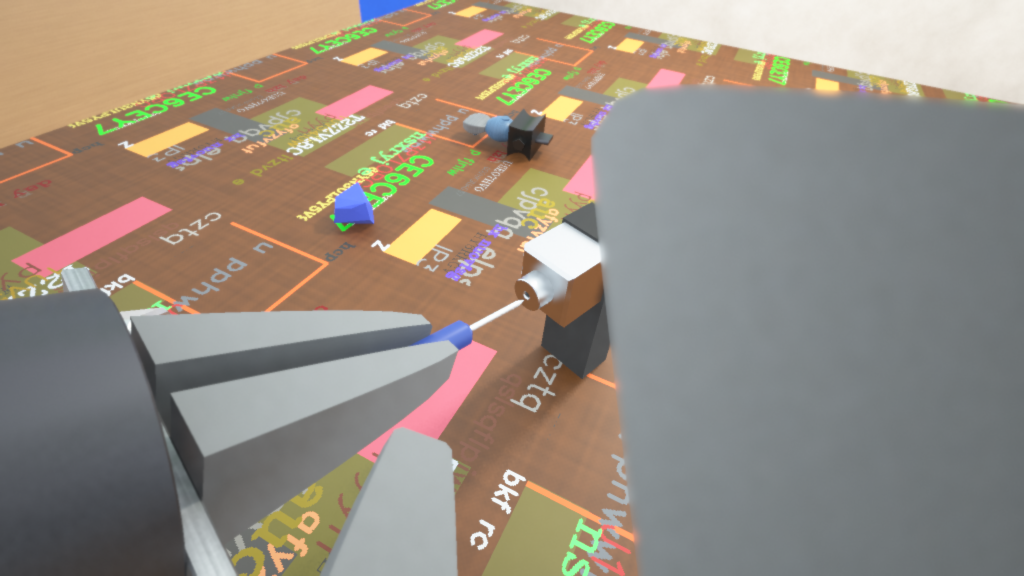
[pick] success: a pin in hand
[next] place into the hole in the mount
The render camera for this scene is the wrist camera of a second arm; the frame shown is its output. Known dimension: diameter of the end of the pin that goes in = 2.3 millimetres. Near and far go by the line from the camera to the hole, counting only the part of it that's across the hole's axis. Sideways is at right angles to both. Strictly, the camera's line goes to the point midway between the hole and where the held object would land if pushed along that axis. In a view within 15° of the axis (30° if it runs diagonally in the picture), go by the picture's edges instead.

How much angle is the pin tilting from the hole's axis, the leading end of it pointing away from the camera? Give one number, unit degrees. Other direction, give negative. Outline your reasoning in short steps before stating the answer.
If it were straight, the pin would be seen about 57° from end-on
It's seen about 52° from end-on
Its tail end leans 57 - 52 = 5° towards the camera, so its leading end points away from the camera
=> 5
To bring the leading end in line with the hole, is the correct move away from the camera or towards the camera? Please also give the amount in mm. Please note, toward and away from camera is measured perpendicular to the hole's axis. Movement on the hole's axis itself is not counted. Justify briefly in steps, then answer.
Leading end at (523, 300), hole at (526, 295)
Gap along the axis ≈ 5.3 mm
Pushed straight in, it lands at (532, 294)
Its miss has a component of 5.6 px towards the camera
Scale that way ≈ 1.36 px/mm
Offset = 5.6 / 1.36 = 4.1 mm
=> 4.1 mm away
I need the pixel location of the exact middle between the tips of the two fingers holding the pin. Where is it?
(437, 345)
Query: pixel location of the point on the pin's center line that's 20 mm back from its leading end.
(486, 320)
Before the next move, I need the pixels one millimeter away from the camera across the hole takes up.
1.3
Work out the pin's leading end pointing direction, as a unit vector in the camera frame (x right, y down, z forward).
[0.71, -0.35, 0.61]
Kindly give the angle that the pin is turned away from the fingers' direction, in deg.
14
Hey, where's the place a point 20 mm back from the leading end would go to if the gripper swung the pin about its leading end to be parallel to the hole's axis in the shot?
(485, 324)
